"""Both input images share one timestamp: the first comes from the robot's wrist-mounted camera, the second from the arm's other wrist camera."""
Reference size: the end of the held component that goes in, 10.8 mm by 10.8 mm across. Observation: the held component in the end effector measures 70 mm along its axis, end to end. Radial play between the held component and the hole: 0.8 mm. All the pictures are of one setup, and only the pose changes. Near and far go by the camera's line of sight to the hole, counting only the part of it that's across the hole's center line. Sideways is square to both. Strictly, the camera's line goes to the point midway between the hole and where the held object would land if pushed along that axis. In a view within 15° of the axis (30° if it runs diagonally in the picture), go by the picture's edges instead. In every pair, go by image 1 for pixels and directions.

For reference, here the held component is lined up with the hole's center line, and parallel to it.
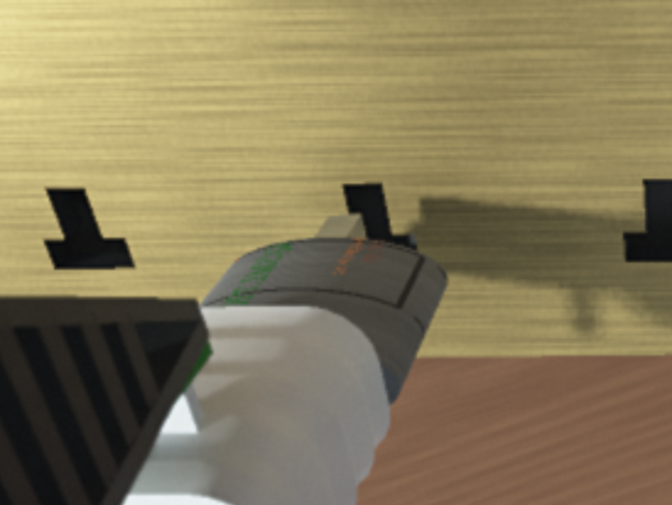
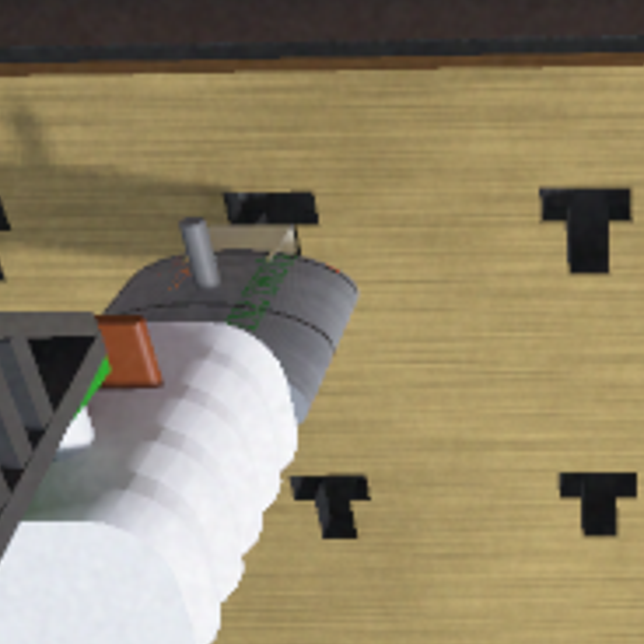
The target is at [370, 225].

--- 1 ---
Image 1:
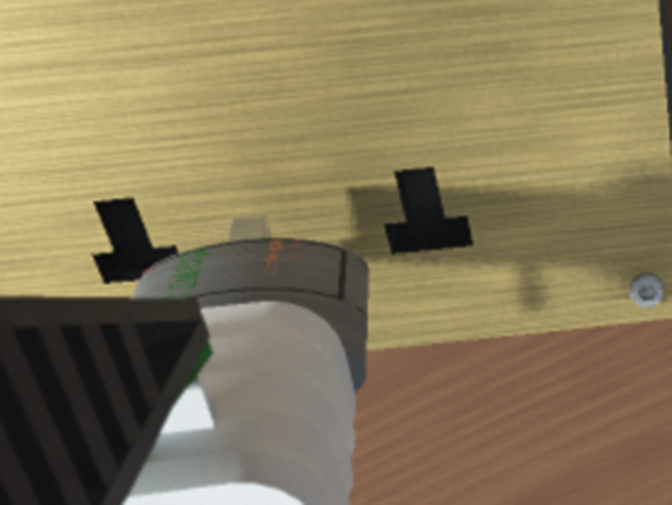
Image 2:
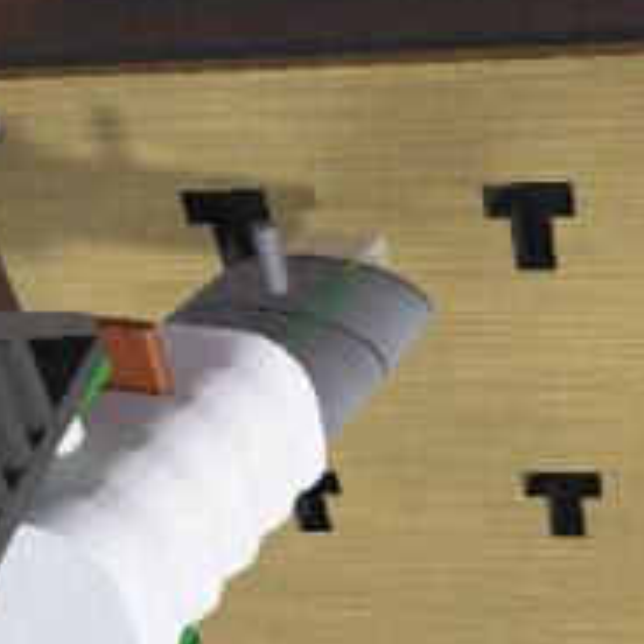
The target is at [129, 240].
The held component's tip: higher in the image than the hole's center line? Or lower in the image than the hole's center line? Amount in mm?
higher, 2 mm
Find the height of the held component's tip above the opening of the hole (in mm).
12 mm

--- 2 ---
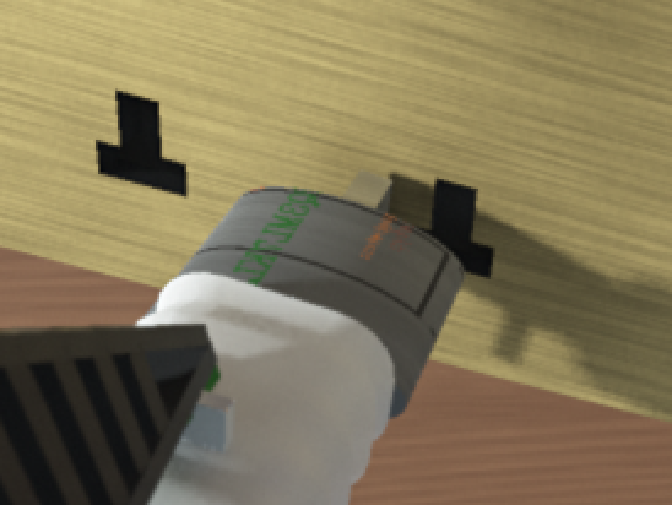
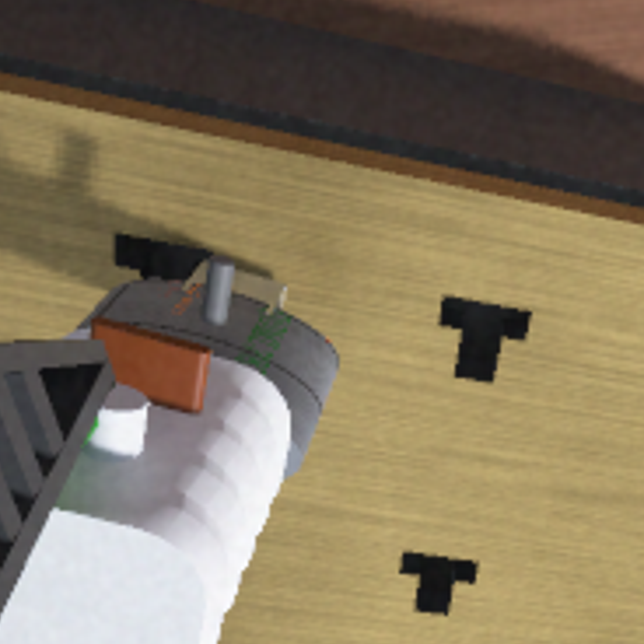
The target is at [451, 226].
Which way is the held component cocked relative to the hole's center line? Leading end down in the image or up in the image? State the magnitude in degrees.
up, 7°
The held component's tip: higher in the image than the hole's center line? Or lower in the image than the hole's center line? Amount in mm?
higher, 3 mm
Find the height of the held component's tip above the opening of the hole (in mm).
2 mm

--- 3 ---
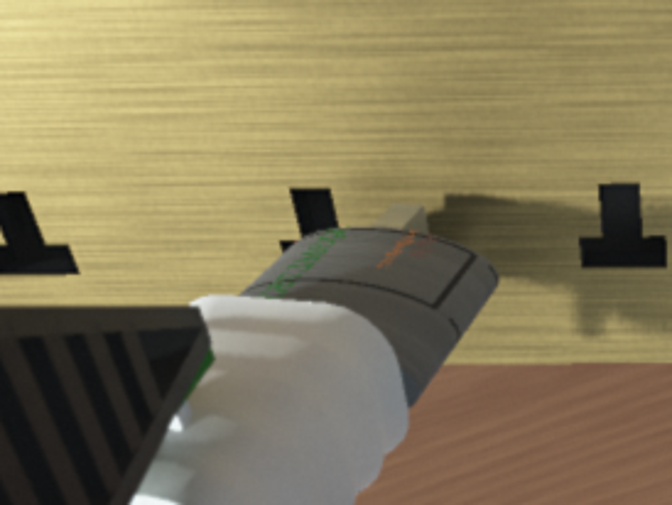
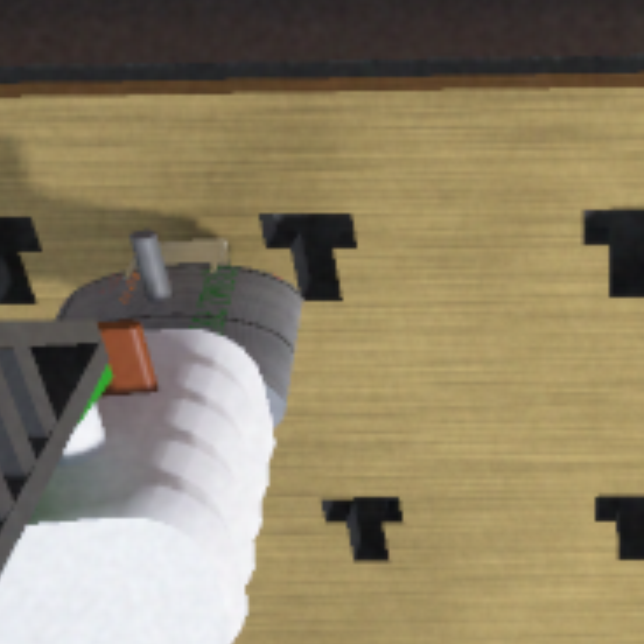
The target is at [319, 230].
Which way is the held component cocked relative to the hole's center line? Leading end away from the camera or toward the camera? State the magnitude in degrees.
toward, 7°
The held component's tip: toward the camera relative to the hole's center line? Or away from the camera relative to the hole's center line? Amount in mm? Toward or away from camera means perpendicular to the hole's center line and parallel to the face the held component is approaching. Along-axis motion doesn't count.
toward, 10 mm
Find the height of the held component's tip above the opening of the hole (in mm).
5 mm

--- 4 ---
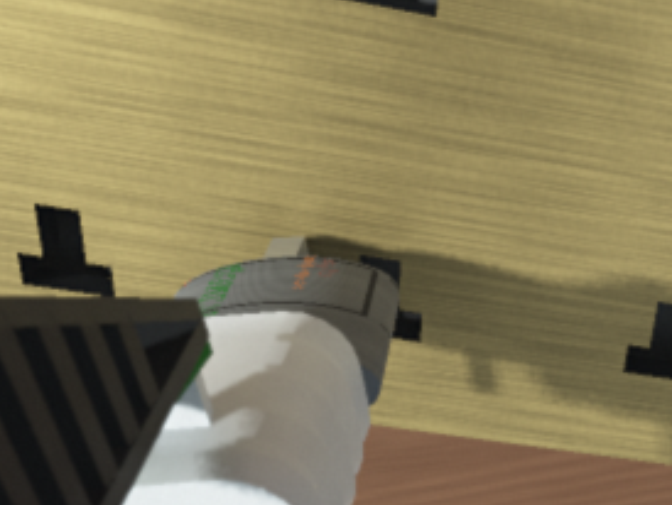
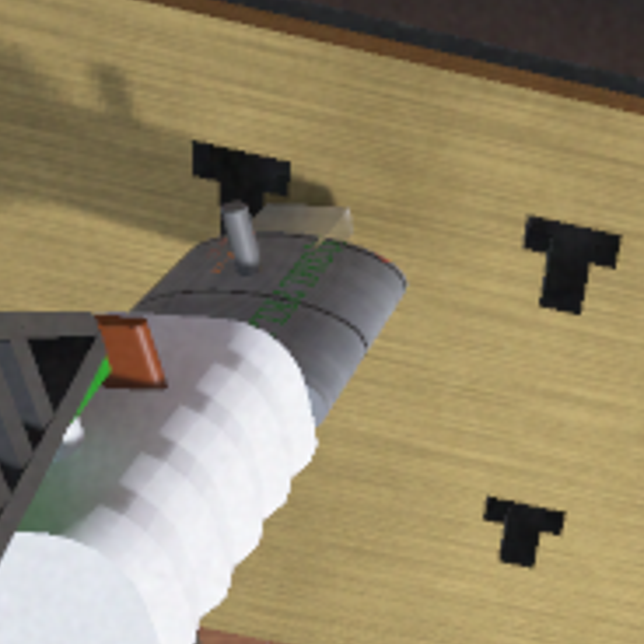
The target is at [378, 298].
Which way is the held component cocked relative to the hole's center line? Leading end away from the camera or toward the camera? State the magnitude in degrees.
away, 4°
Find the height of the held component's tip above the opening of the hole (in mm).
2 mm
